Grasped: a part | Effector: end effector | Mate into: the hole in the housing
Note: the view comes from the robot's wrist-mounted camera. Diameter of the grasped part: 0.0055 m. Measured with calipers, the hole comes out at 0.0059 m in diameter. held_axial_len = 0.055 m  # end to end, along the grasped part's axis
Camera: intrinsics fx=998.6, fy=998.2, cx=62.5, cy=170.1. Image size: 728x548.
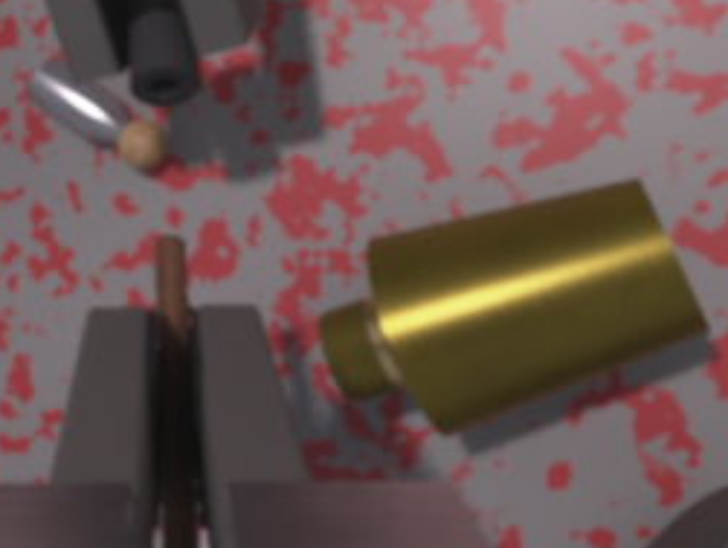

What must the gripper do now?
It's lined up and straight, so slide it straight in.
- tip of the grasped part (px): (169, 241)
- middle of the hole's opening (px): (164, 88)
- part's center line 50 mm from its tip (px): (180, 532)
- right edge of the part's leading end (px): (185, 240)
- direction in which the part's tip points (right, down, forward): [0.02, -0.85, 0.53]
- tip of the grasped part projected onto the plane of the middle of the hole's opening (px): (164, 88)
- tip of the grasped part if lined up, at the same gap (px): (169, 240)
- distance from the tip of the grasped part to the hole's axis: 0 mm
